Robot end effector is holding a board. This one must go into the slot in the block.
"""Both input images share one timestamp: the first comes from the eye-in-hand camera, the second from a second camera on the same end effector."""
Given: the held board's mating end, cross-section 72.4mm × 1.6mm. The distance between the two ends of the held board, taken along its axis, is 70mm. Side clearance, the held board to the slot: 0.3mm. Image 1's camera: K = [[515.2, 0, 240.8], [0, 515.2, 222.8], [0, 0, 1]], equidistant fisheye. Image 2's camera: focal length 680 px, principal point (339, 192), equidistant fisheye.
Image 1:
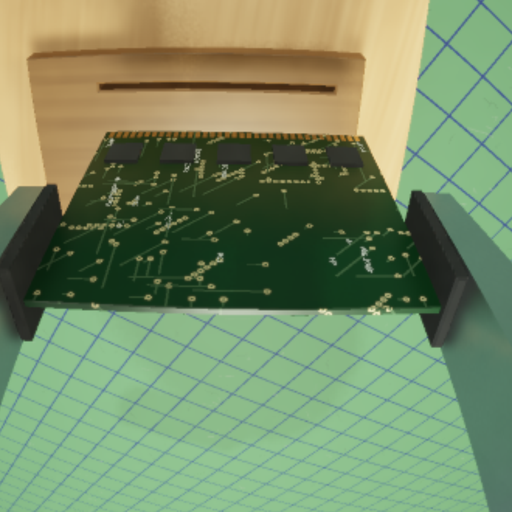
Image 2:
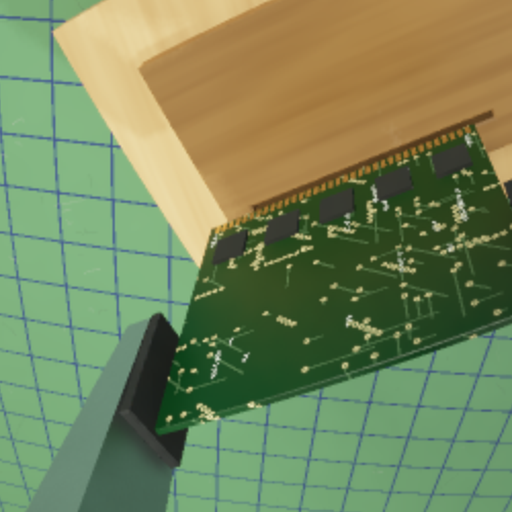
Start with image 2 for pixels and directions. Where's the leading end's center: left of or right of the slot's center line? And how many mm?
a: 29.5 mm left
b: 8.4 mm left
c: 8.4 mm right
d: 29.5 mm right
b

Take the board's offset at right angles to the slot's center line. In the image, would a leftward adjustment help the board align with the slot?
No

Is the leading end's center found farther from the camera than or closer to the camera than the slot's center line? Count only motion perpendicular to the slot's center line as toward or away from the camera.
closer

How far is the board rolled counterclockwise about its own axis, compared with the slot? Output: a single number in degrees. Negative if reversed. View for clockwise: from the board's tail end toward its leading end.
0
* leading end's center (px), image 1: (235, 134)
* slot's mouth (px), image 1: (216, 86)
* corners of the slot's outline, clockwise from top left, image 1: (101, 84), (332, 86), (331, 93), (102, 90)
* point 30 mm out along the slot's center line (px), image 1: (211, 125)
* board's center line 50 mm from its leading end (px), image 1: (233, 240)
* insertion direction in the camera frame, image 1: [0.00, -0.56, 0.83]
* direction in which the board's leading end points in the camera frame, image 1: [0.00, -0.56, 0.83]
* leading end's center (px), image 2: (338, 180)
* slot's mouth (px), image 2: (370, 163)
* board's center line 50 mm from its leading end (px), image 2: (338, 305)
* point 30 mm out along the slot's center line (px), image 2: (375, 219)
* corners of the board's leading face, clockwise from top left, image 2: (216, 226), (468, 125), (470, 131), (219, 231)
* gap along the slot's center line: 18.4 mm
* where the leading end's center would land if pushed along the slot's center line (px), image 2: (338, 148)
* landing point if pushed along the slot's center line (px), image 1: (235, 109)

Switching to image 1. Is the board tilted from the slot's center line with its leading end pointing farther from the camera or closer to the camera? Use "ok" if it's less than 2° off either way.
ok

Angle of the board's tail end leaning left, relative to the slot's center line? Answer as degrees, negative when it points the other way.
0

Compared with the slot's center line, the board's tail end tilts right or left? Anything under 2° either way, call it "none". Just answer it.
none
